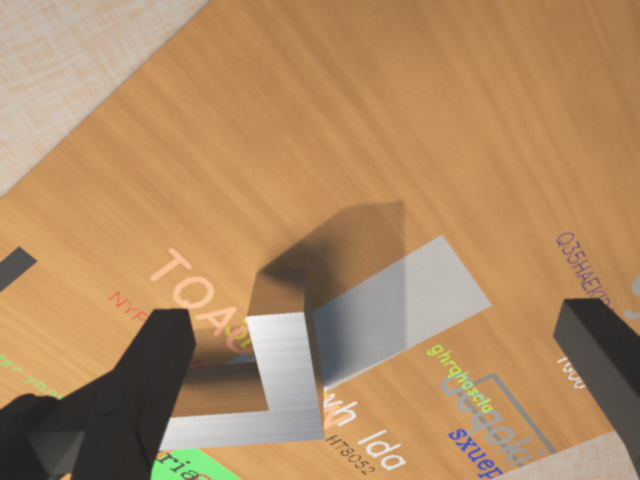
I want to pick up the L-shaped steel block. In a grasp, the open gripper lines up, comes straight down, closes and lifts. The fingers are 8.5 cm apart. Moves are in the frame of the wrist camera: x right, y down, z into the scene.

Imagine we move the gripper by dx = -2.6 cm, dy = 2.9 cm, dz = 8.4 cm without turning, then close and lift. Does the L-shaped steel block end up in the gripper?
Yes.
